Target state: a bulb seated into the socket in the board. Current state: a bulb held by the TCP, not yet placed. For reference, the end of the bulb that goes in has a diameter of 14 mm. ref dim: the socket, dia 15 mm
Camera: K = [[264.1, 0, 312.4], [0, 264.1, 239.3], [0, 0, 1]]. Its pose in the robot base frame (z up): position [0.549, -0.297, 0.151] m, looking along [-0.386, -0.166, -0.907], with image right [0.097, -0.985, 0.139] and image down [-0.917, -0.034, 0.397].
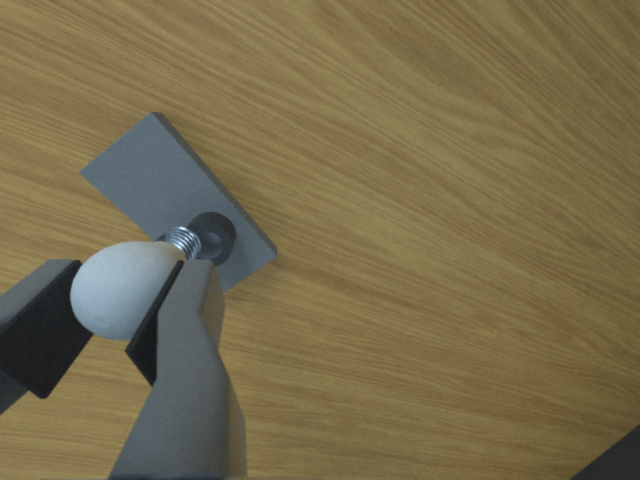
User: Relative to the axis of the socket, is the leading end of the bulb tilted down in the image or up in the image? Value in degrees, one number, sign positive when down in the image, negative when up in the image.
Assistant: 0
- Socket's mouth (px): (206, 245)
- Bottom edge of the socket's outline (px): (208, 259)

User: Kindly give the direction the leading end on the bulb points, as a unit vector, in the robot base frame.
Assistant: [0.02, -0.12, -0.99]

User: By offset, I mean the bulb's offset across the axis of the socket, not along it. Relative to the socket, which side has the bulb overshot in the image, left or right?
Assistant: Left

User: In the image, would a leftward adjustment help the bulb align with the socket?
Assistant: No

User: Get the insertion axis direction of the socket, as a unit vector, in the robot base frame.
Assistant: [0.00, 0.00, -1.00]
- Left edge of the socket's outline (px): (190, 246)
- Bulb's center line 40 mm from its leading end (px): (110, 313)
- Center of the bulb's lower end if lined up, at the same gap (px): (191, 272)
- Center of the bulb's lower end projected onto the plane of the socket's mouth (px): (200, 220)

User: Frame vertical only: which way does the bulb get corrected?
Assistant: Toward the bottom
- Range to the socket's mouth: 13.8 cm
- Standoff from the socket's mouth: 26 mm
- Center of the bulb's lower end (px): (183, 243)

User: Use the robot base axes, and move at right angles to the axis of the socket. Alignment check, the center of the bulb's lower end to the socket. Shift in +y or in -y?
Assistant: -y

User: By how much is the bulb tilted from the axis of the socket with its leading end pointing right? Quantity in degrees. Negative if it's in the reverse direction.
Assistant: 7

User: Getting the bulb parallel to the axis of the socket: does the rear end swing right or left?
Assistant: Right

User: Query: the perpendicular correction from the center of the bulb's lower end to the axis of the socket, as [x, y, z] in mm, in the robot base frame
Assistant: [-12.5, -2.1, 0.0]
